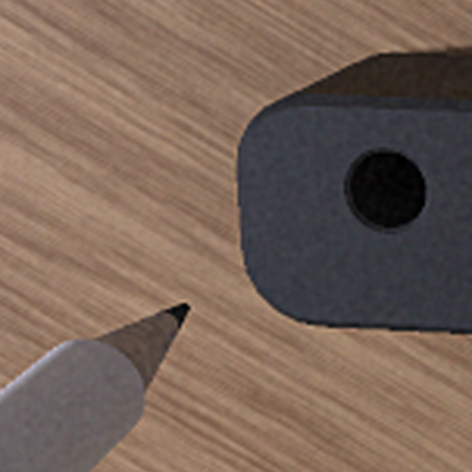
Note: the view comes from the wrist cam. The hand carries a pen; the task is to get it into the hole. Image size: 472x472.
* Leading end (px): (185, 307)
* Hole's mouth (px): (387, 191)
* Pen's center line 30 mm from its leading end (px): (40, 436)
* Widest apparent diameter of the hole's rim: 80 px
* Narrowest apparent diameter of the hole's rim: 73 px
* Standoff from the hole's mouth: 70.5 mm
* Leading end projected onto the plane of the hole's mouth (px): (385, 161)
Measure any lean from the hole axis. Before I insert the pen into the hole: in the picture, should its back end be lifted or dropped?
Lifted
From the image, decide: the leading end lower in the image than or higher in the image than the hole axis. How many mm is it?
Higher, 4.3 mm
